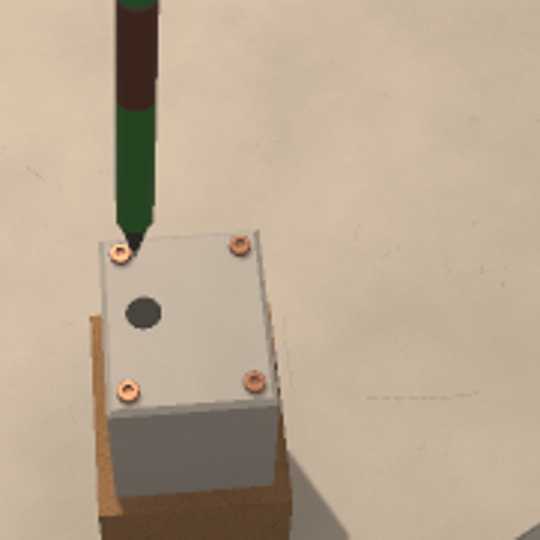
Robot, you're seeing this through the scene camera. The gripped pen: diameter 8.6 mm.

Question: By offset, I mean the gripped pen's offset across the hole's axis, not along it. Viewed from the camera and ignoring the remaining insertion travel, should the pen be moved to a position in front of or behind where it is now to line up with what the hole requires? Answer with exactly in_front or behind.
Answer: behind
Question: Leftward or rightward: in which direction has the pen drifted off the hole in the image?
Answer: Leftward
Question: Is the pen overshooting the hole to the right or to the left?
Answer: left
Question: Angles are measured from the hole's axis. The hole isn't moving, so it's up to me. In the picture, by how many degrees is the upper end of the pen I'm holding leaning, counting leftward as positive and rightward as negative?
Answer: -3°
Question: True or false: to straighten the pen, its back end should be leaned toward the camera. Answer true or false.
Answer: true
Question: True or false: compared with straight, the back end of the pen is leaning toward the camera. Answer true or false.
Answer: false
